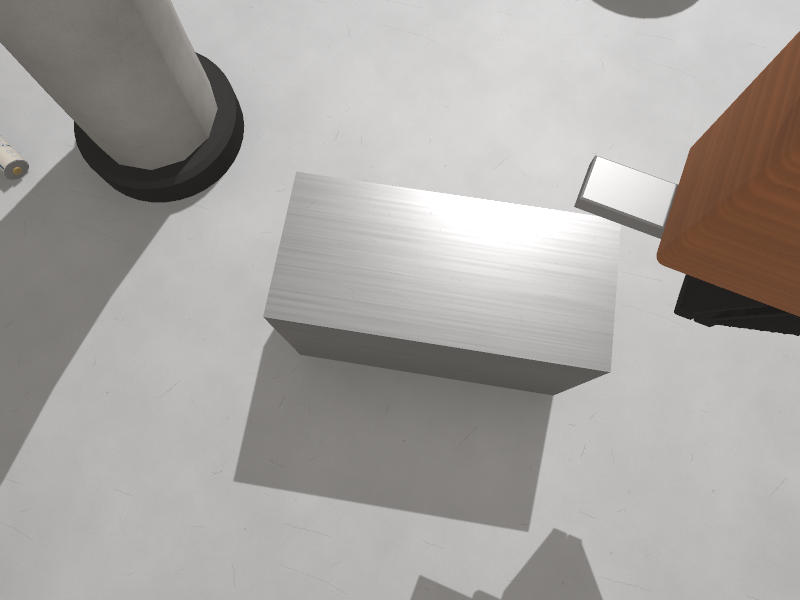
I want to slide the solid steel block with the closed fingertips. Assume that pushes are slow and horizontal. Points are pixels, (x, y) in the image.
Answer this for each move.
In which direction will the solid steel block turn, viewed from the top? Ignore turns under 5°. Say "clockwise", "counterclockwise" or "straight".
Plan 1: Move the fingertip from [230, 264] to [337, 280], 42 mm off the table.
straight
